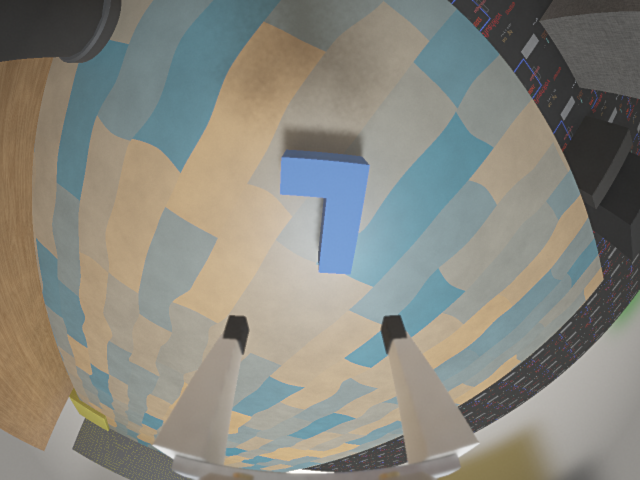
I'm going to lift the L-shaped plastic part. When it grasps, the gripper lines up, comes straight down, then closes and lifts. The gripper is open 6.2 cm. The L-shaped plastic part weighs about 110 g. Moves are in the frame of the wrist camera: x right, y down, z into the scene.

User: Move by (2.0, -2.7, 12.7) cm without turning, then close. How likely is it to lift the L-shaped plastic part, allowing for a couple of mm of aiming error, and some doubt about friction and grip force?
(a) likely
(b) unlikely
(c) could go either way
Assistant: a
